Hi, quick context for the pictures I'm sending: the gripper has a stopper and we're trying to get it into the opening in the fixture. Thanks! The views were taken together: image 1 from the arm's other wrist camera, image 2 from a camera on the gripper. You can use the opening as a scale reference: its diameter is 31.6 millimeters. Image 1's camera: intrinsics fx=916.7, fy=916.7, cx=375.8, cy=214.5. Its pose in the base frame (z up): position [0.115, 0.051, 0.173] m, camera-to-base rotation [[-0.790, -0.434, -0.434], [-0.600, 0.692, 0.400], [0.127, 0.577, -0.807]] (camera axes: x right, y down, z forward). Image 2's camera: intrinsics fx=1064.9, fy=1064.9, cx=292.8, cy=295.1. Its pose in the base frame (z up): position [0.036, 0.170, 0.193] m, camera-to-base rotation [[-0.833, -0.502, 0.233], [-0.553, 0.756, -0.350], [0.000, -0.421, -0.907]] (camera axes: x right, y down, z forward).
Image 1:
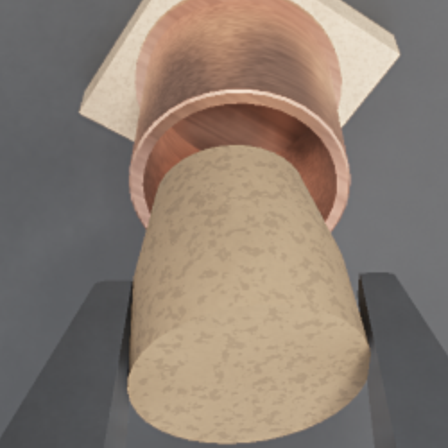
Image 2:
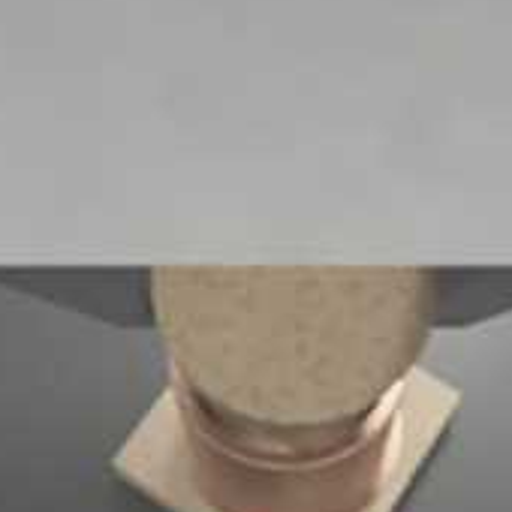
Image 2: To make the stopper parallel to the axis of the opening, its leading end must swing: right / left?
Right

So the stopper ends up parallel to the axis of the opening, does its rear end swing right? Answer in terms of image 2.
No

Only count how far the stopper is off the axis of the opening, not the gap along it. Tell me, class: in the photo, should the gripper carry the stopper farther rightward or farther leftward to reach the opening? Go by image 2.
It should carry it farther rightward.

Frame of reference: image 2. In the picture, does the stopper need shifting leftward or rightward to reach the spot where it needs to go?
It needs shifting rightward.

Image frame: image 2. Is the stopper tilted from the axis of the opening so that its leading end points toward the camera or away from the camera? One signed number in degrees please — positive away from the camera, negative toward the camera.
11.4

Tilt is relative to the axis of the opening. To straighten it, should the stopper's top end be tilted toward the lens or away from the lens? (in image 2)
Away from the lens, 11.4 degrees.
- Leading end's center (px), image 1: [231, 200]
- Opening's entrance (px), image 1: [241, 188]
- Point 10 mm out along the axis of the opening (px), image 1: [242, 223]
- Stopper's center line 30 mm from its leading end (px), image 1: [249, 353]
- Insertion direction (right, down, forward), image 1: [-0.13, -0.58, 0.81]
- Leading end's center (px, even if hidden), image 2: [276, 338]
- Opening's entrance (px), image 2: [288, 350]
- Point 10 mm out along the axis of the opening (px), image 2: [287, 323]
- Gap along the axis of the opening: 3.8 mm
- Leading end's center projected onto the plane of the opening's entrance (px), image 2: [277, 348]
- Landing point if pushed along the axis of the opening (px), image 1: [231, 187]
